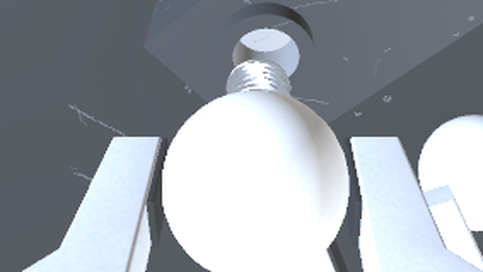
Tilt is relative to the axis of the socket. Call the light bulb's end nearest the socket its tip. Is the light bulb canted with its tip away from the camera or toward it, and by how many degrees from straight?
Tip away from the camera, 4°
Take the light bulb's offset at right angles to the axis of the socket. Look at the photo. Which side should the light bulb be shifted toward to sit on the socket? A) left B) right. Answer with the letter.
B
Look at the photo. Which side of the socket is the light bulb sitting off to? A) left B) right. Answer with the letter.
A
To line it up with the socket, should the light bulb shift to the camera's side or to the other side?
the camera's side
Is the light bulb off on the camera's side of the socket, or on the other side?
the other side
